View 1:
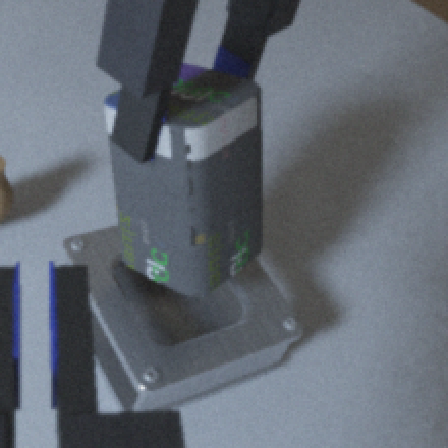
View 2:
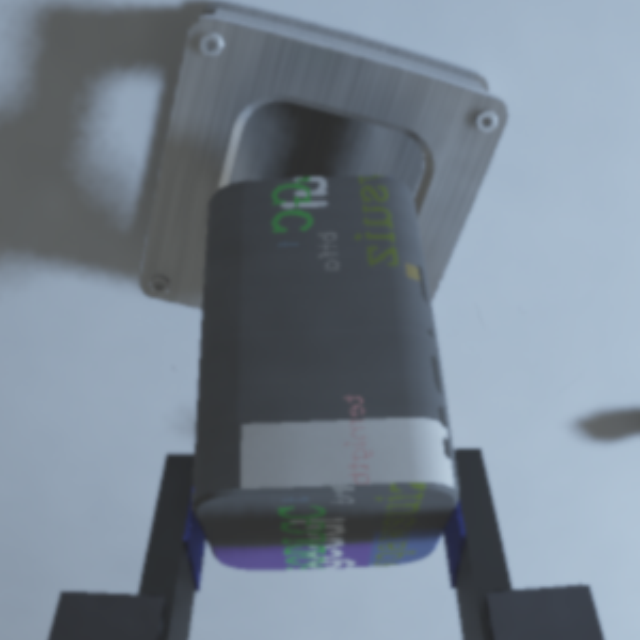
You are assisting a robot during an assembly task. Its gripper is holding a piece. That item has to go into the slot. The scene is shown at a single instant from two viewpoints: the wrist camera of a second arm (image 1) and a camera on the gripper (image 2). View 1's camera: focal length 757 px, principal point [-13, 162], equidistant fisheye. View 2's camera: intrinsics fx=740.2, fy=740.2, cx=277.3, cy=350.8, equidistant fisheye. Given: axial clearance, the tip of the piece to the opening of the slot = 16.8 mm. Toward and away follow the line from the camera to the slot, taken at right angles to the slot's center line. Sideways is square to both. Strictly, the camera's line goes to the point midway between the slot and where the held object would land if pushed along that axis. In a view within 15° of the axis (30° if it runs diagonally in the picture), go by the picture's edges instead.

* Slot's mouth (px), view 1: [181, 287]
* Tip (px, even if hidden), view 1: [192, 253]
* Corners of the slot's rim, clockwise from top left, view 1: [108, 259], [200, 234], [255, 314], [159, 347]
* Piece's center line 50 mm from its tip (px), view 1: [185, 131]
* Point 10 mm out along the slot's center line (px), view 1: [188, 270]
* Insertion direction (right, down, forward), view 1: [-0.06, 0.73, 0.68]
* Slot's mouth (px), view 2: [319, 203]
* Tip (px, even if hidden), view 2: [312, 244]
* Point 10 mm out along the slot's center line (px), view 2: [319, 222]
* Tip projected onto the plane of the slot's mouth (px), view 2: [312, 211]
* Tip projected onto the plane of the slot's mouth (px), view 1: [181, 281]
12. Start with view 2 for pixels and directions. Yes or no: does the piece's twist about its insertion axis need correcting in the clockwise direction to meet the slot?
Yes
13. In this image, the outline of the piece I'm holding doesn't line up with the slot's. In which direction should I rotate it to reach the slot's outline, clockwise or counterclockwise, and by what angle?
Clockwise, 17°.
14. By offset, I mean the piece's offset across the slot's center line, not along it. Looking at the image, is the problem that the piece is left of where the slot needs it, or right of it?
It's left of it.
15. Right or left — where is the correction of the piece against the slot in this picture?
Right
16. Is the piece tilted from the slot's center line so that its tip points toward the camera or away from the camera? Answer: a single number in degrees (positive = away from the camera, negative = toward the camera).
-21
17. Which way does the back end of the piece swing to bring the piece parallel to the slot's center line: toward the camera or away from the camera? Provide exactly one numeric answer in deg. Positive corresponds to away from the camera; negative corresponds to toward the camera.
-21
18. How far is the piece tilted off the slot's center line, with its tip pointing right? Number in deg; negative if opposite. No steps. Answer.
-2
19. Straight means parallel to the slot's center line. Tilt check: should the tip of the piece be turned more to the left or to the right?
right
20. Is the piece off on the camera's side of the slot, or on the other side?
the other side
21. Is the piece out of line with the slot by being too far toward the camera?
No
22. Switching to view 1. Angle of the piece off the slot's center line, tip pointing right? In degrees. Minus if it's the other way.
19
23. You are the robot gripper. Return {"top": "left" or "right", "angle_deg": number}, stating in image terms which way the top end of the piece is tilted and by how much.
{"top": "left", "angle_deg": 19}
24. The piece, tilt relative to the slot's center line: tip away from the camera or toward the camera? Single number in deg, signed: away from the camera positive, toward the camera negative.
-8
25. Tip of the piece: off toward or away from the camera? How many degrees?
Toward, 8°
